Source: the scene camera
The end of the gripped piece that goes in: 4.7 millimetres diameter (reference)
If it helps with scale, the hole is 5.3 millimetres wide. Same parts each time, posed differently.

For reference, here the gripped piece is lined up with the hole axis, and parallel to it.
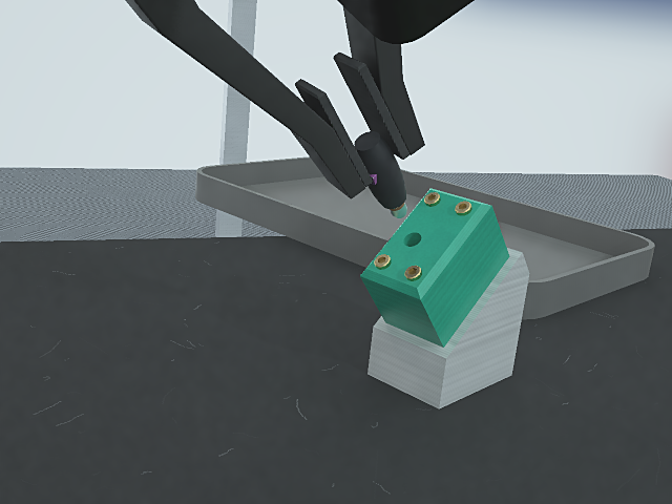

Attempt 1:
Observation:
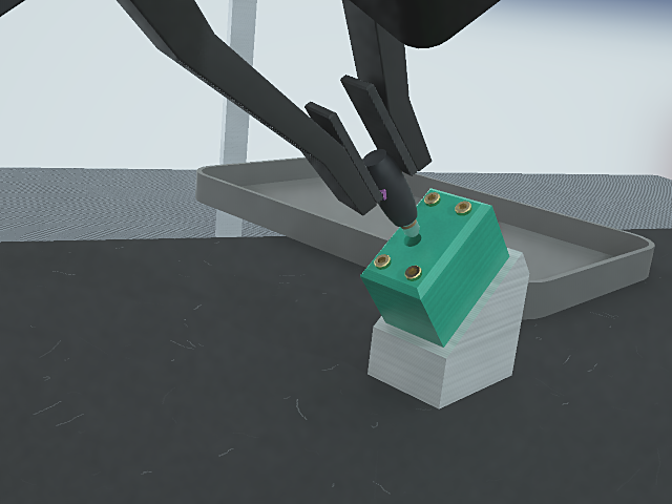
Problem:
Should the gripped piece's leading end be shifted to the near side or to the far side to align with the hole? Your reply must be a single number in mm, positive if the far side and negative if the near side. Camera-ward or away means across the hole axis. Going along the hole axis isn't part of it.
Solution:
1.3
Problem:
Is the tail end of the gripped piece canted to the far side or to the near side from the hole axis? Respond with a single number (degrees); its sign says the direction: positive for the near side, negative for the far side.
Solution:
-8

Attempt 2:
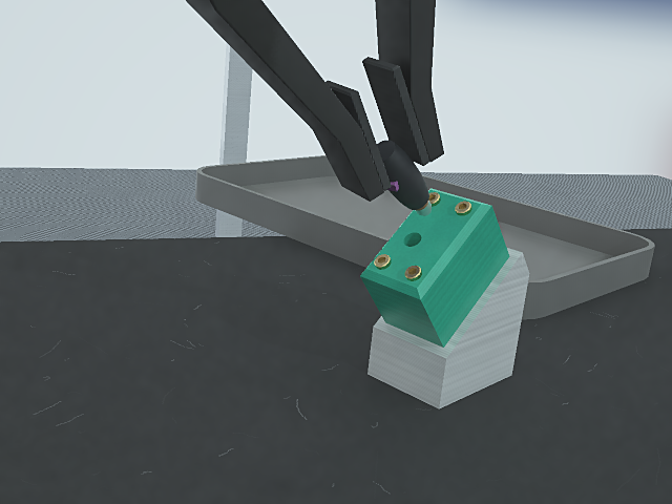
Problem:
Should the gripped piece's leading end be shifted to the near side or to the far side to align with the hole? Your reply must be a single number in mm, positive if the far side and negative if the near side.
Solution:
-2.1
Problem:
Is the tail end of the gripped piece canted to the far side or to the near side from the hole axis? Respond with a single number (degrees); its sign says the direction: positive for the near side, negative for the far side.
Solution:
4

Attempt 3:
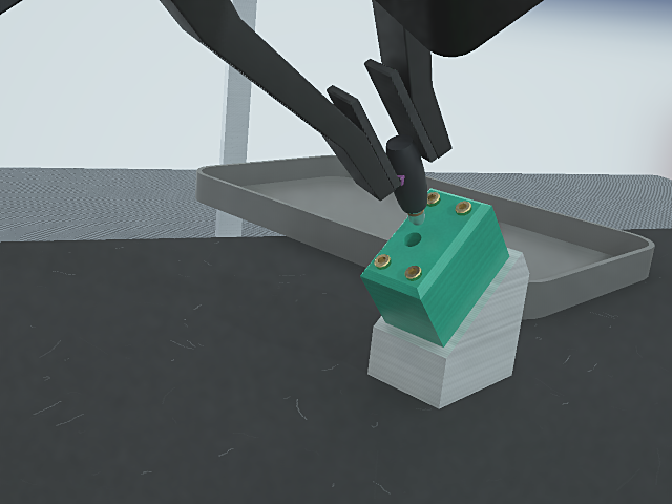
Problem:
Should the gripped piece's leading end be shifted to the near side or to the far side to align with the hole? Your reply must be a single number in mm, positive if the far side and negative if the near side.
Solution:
-2.4
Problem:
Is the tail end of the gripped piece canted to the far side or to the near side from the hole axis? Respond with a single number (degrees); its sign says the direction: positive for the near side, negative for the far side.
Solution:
-3

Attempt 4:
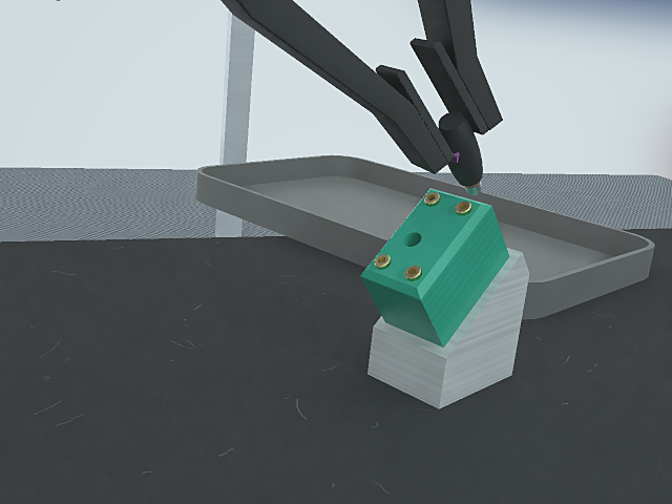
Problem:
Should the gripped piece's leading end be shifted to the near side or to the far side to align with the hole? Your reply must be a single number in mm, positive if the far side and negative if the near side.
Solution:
-8.5
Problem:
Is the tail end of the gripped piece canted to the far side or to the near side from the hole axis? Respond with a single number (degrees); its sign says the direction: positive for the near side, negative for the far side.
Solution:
2

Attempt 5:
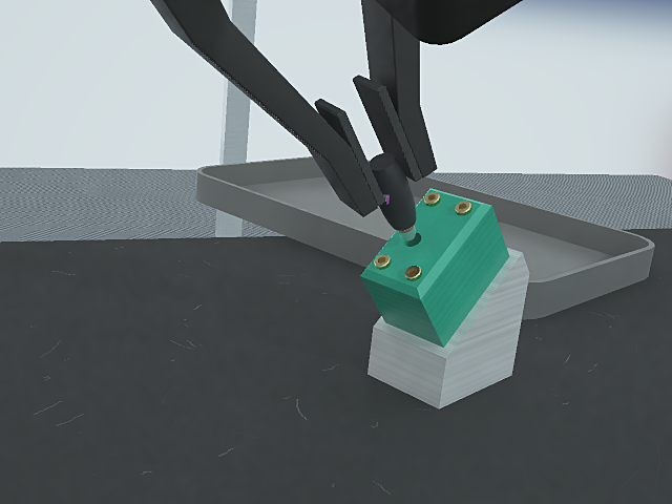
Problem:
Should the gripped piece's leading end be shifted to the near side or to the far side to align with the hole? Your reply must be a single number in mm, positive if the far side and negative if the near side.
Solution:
1.1
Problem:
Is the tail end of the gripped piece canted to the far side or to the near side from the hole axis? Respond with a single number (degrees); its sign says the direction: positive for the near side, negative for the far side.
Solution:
-3

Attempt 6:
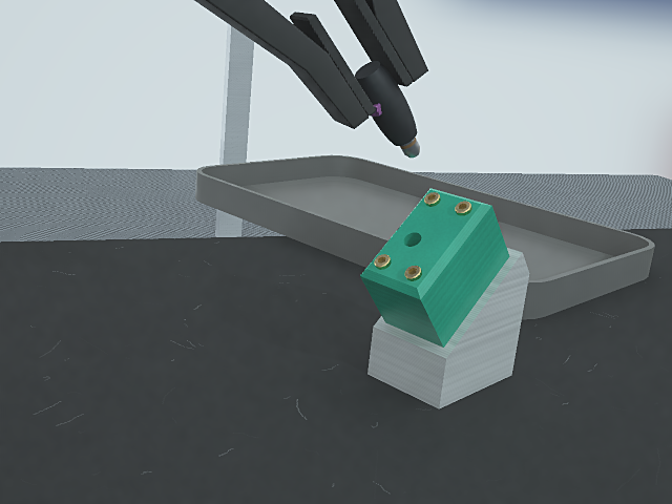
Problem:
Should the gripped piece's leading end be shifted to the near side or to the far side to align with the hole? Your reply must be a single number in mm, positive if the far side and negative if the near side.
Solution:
-3.2
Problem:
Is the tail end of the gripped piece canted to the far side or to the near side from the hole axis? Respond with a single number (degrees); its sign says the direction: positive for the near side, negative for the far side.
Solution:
-9

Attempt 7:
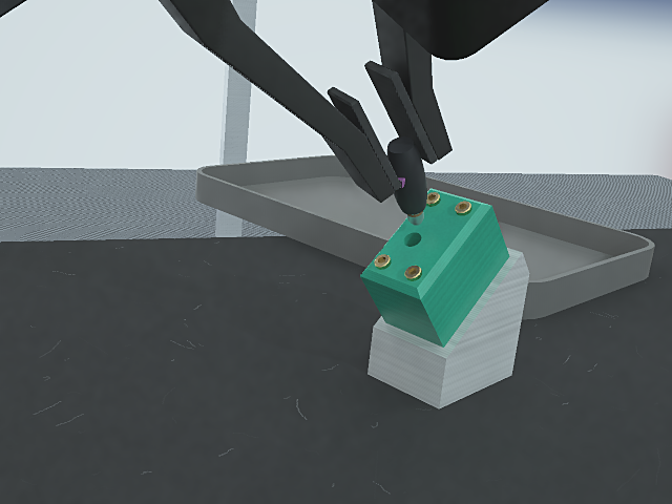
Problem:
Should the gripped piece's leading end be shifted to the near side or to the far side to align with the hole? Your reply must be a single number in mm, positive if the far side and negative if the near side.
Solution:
-3.0
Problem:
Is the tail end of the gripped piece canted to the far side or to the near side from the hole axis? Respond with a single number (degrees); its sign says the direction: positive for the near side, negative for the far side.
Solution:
0
